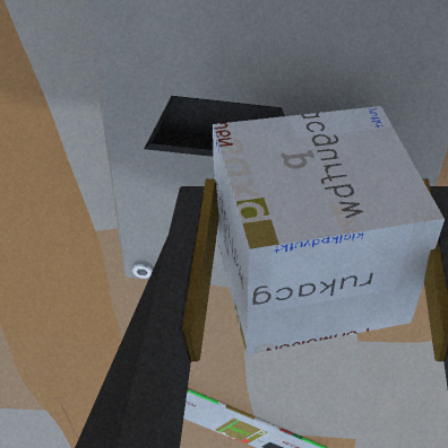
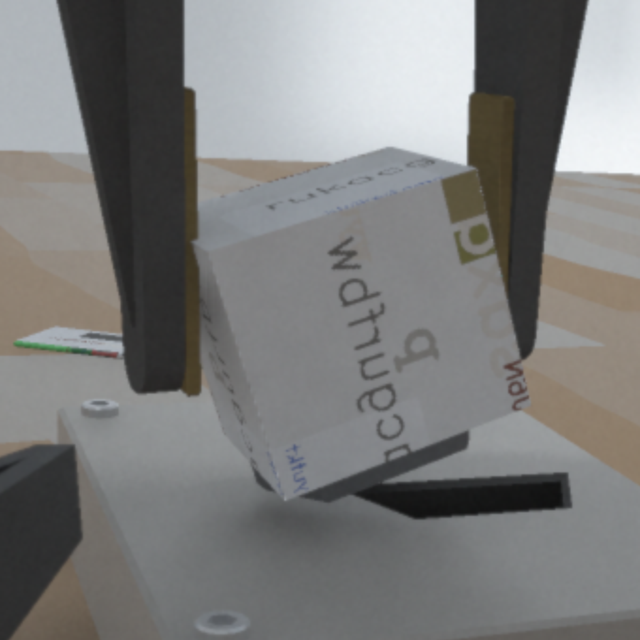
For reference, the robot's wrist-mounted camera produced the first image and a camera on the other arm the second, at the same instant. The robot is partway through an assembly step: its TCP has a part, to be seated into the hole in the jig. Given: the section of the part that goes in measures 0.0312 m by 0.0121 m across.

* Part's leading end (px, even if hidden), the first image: [286, 153]
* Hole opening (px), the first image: [226, 130]
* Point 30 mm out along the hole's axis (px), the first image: [205, 232]
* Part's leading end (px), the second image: [384, 462]
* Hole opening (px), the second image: [474, 495]
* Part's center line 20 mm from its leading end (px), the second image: [344, 321]
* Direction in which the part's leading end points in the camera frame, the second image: [0.20, 0.91, 0.37]
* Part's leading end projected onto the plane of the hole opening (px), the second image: [381, 502]
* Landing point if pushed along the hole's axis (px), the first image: [288, 136]
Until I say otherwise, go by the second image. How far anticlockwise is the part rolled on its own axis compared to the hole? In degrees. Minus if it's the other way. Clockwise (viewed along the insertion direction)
1
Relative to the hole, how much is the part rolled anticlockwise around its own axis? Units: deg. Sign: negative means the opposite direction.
1
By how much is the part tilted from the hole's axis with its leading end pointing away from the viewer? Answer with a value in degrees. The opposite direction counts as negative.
7
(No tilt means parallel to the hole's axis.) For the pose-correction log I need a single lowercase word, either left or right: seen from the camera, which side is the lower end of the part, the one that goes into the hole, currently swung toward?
right
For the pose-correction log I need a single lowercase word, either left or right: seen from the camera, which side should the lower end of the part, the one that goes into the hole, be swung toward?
left
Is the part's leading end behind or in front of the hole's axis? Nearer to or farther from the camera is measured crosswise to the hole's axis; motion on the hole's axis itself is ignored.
In front
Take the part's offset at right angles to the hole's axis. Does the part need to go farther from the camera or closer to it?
Farther from the camera, by 5.1 mm.
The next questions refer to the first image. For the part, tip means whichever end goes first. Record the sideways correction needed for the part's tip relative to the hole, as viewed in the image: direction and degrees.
Right, 18°
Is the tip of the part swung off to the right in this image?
No.
